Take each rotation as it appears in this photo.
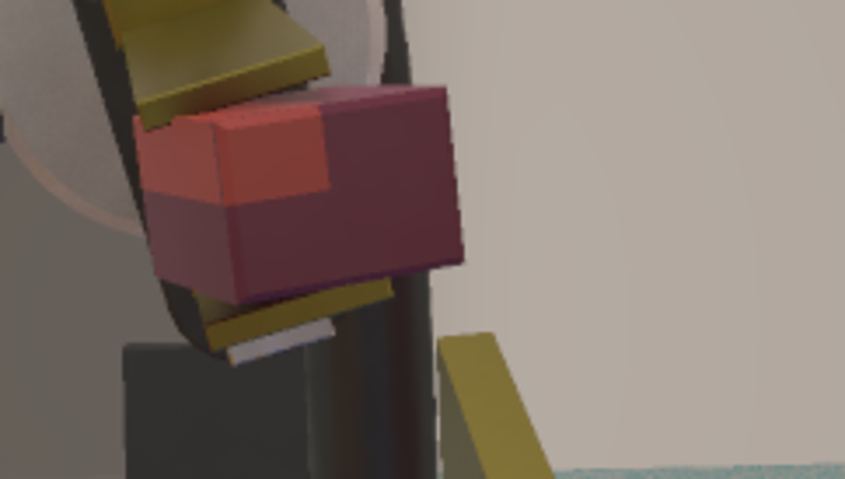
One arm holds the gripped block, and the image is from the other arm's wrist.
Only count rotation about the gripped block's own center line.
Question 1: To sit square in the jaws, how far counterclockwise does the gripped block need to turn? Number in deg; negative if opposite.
11
